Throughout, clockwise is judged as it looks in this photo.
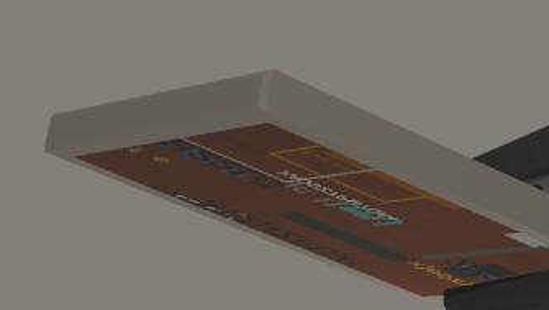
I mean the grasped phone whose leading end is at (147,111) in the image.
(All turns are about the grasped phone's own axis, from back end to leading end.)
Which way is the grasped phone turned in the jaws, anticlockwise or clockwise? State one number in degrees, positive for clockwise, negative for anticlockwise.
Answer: 31
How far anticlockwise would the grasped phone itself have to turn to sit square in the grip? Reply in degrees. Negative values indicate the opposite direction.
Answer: 31
